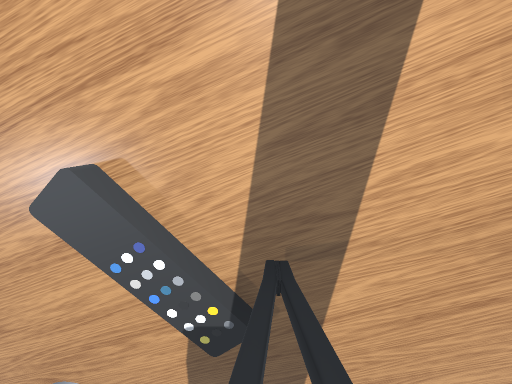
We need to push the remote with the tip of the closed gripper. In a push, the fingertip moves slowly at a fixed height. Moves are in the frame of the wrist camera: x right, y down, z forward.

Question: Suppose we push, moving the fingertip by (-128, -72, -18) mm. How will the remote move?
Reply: It slides along with almost no turn.
